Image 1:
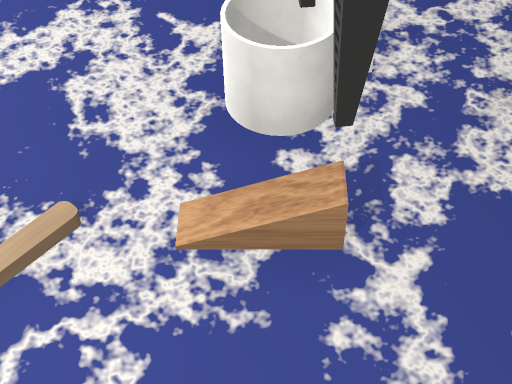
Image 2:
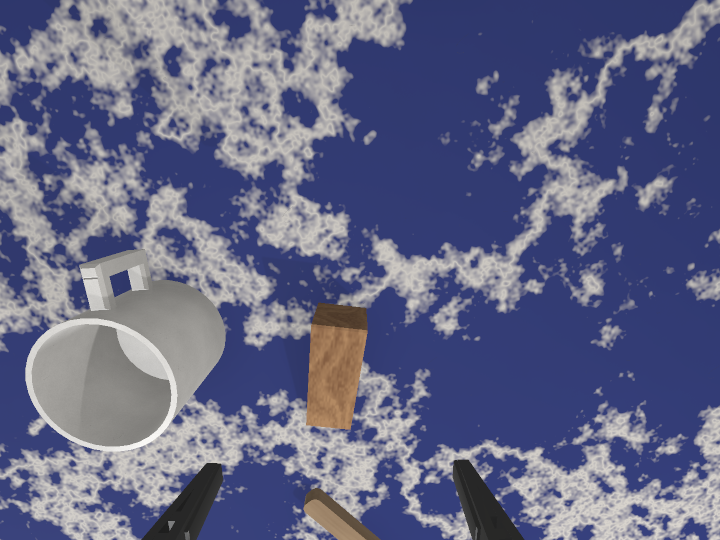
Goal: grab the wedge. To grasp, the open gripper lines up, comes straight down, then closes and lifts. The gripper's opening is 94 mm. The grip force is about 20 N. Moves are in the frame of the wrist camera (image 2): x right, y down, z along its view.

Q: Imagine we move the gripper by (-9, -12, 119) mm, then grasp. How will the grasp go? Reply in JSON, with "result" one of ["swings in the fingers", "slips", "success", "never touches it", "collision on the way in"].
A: {"result": "success"}

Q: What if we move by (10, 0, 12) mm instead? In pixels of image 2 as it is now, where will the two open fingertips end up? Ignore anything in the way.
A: (255, 455) and (467, 452)

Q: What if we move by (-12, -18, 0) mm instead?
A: (193, 426) and (423, 423)
